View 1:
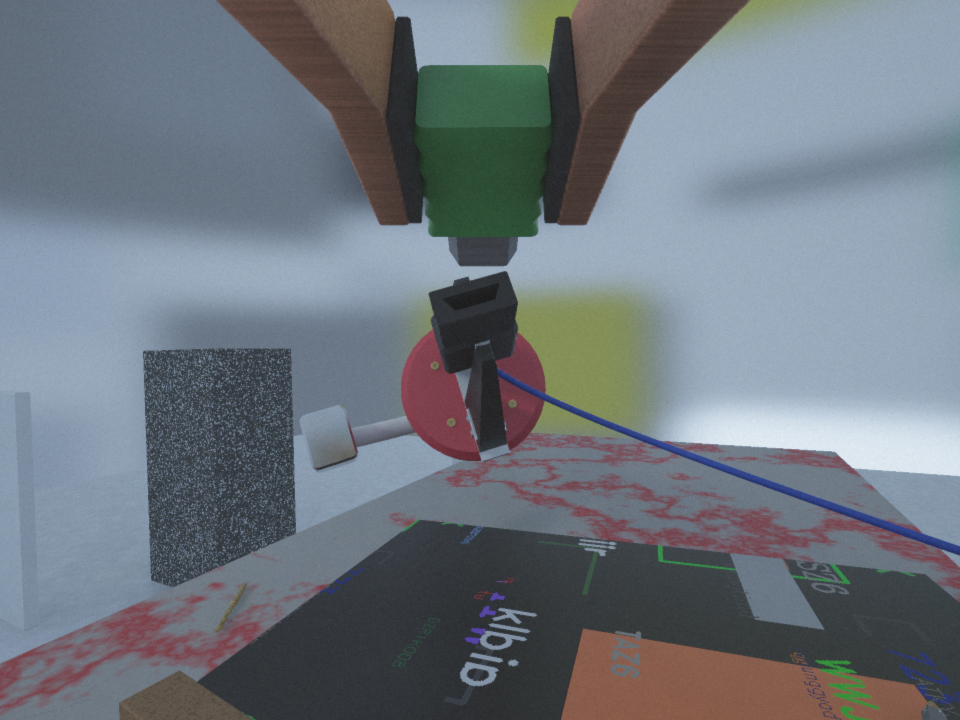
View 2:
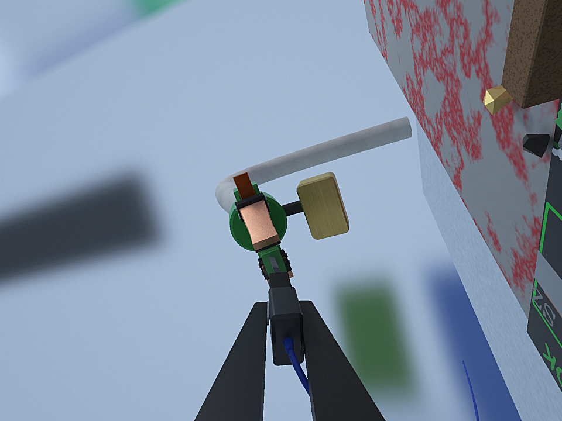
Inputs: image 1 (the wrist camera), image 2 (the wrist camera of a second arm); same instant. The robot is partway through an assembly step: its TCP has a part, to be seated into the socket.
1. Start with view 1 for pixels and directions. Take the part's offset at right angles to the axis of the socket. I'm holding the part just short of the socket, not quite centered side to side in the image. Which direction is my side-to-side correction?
Leftward.

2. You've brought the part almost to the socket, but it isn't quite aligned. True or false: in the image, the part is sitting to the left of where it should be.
False

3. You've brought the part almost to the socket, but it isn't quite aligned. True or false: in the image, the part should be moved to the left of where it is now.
True

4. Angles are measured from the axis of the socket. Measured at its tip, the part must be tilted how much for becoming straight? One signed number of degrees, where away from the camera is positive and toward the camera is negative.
+4.8°

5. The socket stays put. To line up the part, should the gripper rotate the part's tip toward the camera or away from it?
Rotate the tip 4.8° away from the camera.

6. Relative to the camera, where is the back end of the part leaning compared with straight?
Away from the camera

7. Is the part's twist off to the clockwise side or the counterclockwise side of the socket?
clockwise

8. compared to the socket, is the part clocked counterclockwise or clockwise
clockwise

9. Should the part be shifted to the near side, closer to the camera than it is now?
No

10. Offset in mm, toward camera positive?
1.1 mm

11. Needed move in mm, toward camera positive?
-1.1 mm
